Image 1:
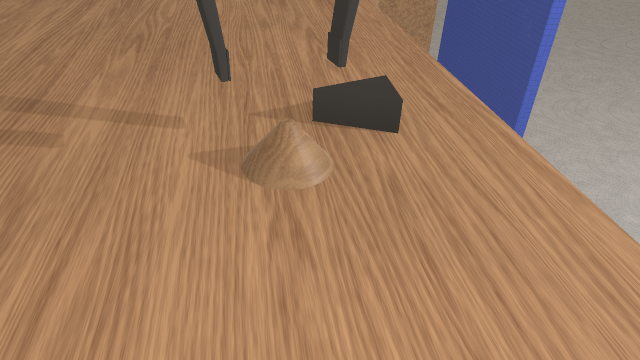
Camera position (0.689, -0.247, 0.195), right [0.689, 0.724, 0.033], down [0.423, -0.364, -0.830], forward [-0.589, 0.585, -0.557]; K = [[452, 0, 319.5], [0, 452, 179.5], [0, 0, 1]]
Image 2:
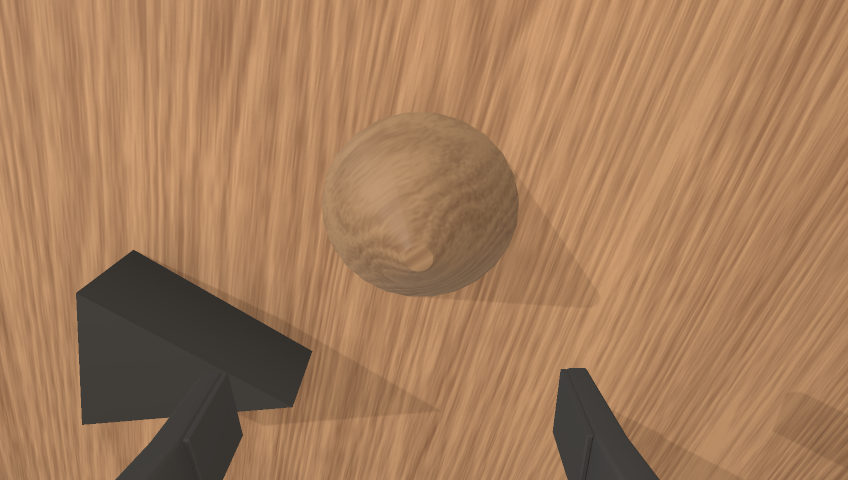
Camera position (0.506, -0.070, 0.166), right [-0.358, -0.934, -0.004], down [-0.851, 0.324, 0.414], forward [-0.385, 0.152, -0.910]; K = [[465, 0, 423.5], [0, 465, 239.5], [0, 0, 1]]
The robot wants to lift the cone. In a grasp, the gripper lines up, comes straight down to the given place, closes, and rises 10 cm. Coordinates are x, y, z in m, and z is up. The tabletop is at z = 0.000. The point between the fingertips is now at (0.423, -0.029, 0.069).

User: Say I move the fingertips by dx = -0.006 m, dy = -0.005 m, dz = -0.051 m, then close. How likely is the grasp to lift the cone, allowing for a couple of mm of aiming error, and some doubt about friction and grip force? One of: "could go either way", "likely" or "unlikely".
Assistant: unlikely

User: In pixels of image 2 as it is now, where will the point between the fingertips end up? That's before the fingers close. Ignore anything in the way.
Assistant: (420, 310)

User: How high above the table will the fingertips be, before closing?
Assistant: 0.018 m
